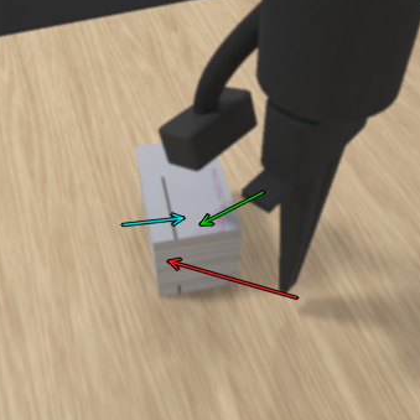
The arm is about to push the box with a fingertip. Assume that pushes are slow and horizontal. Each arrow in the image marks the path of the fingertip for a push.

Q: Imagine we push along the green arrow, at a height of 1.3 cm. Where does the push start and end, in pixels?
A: From [263, 192] to [201, 224]

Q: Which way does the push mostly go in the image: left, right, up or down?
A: left

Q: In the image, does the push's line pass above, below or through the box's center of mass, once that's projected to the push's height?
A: Through it

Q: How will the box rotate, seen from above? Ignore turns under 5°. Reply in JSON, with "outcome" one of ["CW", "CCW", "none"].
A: {"outcome": "none"}
